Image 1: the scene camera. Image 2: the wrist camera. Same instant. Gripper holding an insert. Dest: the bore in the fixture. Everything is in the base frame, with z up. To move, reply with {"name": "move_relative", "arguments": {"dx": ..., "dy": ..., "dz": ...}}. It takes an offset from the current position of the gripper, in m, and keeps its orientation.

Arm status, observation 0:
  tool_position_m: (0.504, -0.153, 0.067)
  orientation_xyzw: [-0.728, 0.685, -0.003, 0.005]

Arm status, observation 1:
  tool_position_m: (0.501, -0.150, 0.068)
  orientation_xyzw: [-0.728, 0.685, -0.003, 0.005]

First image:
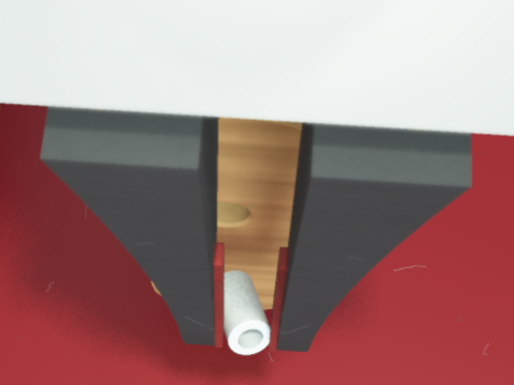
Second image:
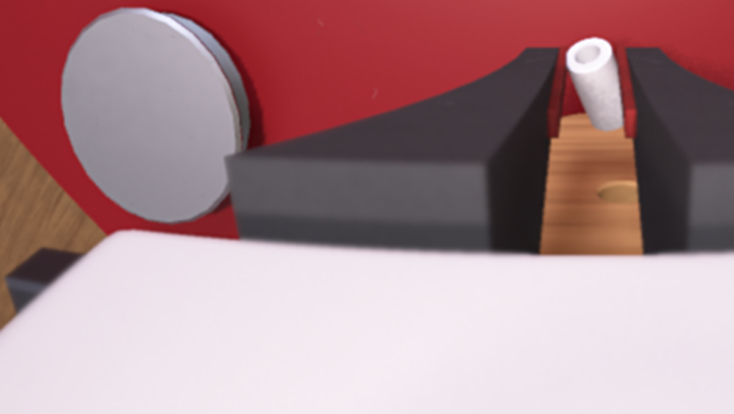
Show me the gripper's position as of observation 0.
(0.504, -0.153, 0.067)
